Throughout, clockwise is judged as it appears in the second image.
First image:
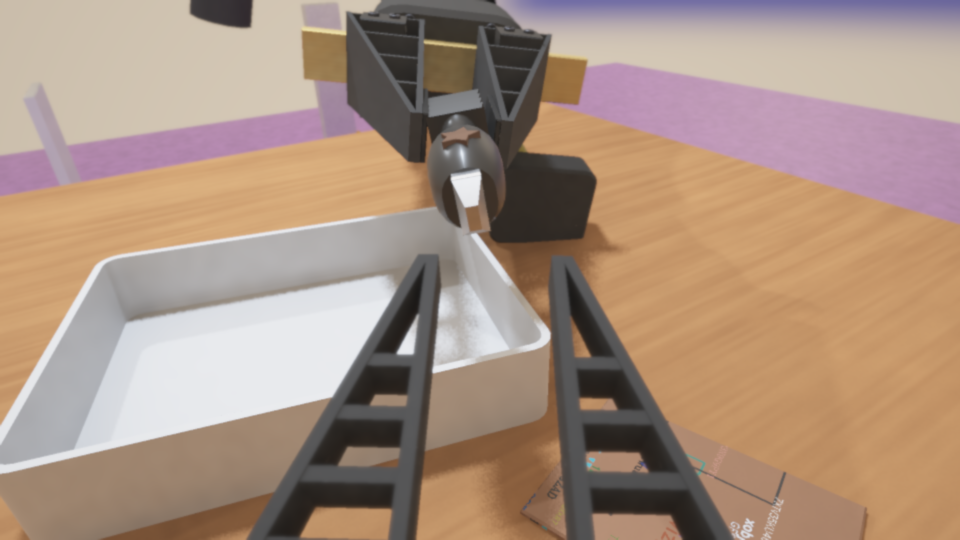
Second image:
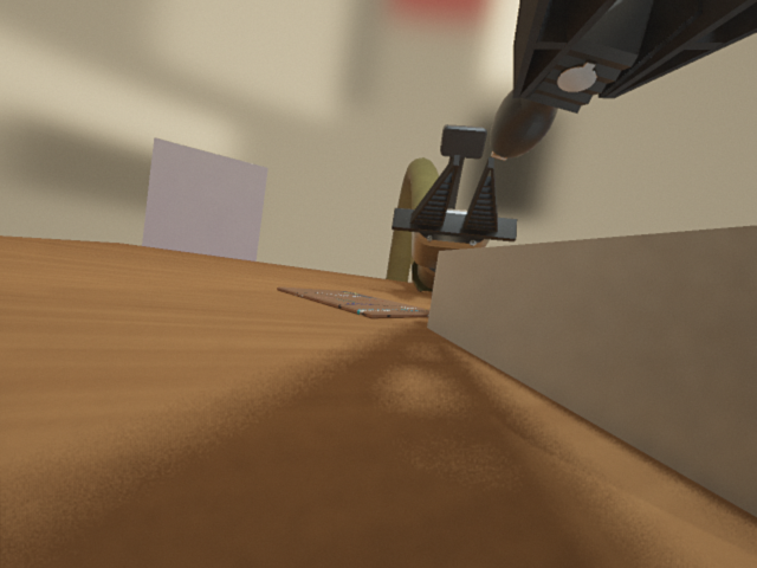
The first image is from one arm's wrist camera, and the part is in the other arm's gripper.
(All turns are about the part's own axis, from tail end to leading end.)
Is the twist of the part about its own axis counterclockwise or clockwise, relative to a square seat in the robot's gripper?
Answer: Clockwise
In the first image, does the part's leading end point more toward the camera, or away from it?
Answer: Toward
